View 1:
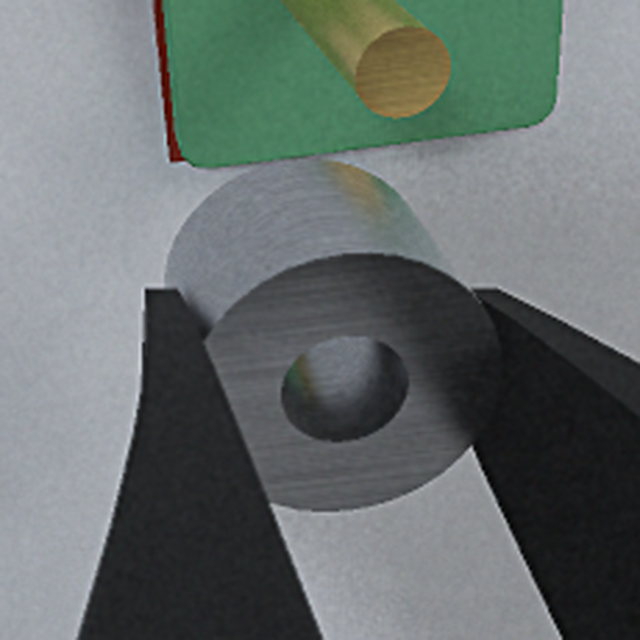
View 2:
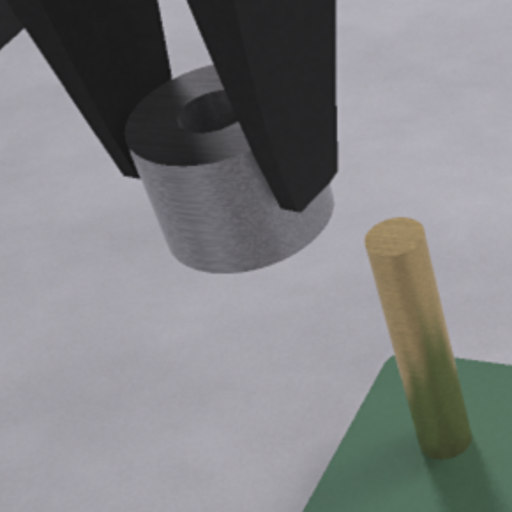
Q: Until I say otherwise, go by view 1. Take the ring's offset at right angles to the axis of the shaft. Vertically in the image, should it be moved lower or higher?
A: Higher

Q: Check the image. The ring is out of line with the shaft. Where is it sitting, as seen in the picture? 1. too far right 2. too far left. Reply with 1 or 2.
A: 2
